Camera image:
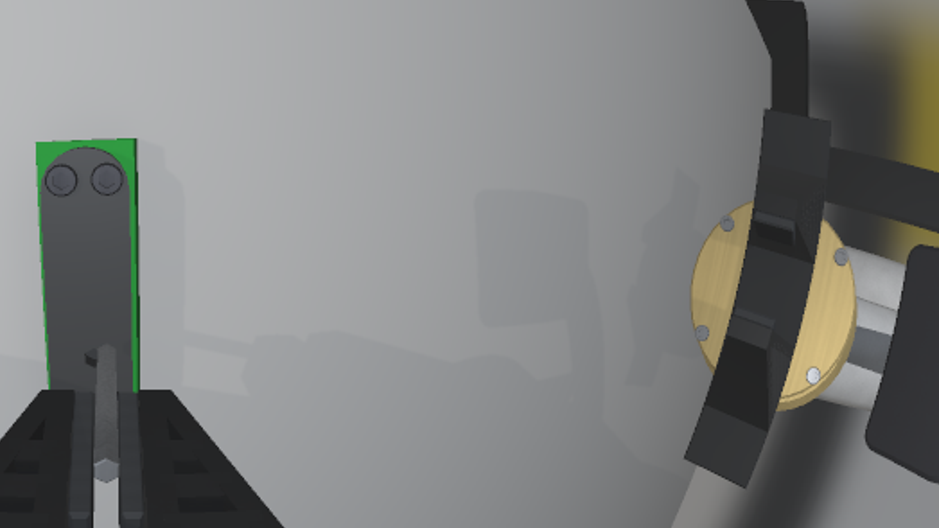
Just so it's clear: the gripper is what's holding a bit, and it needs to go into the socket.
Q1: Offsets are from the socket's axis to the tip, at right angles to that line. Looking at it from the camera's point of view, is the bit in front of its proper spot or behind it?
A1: front
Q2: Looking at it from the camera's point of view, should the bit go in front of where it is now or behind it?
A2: behind
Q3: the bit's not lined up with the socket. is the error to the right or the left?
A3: to the right
